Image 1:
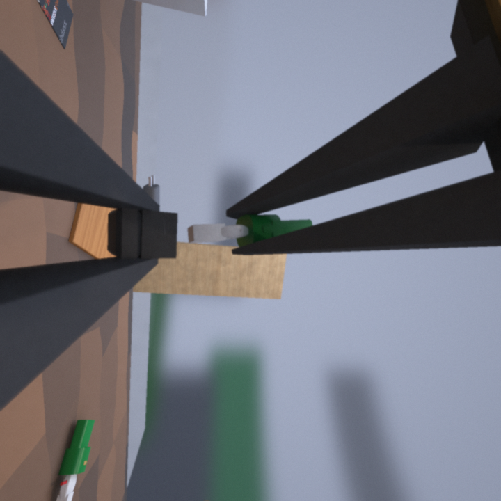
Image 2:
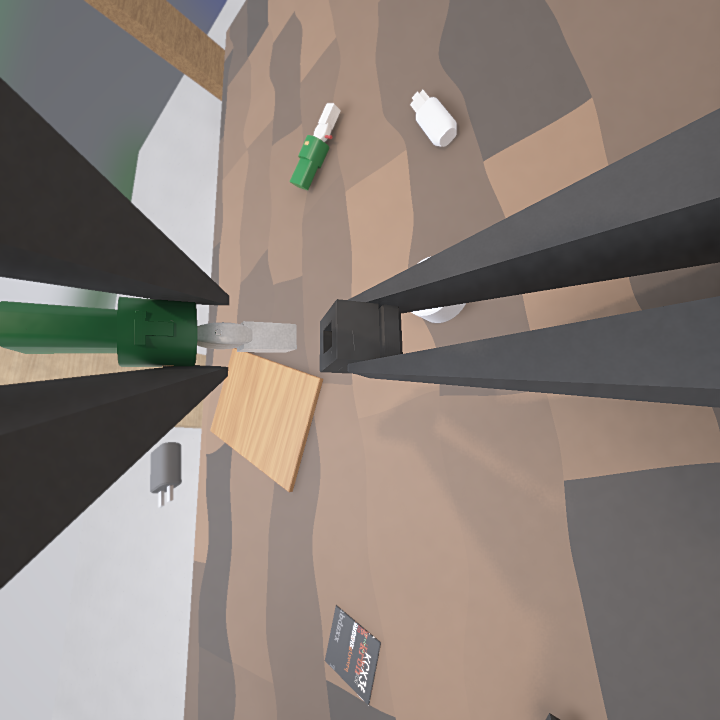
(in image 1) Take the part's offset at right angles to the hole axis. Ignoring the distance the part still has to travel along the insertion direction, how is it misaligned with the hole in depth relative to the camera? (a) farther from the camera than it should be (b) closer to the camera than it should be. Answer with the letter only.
a
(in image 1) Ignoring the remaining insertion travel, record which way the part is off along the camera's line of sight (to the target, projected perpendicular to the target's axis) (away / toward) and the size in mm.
Away, 2 mm
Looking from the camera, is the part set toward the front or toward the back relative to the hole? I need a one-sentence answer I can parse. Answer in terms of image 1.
It is set toward the back.
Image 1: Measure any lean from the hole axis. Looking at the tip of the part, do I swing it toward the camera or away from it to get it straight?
Toward
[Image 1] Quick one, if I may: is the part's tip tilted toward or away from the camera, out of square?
Away
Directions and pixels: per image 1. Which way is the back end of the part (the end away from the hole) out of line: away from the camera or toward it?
Toward it
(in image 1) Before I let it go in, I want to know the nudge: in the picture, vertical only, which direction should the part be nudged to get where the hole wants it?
Down
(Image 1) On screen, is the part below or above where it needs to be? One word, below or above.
above
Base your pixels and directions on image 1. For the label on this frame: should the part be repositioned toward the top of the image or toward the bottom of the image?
Bottom
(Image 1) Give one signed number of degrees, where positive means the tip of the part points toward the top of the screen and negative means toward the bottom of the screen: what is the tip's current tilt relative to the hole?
-5
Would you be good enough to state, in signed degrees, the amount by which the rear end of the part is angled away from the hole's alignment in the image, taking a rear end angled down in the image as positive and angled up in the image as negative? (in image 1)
-5°
